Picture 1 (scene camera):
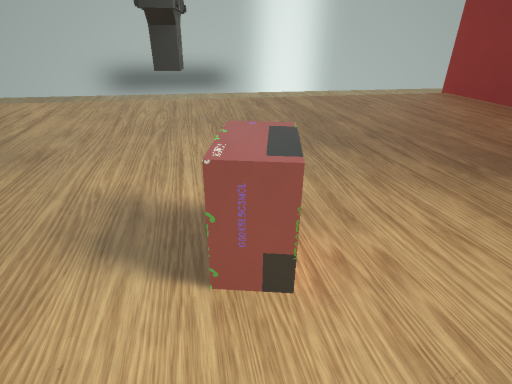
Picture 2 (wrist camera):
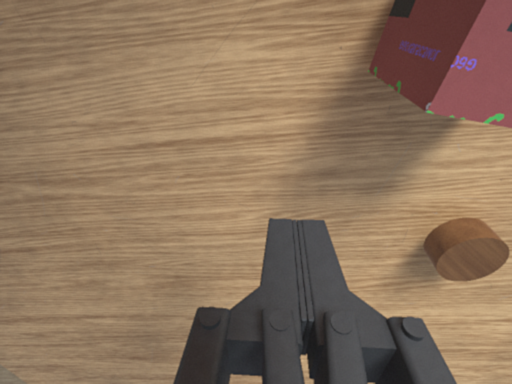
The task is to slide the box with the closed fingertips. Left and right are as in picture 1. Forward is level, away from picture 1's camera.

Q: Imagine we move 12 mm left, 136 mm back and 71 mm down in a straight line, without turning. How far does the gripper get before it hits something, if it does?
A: All the way
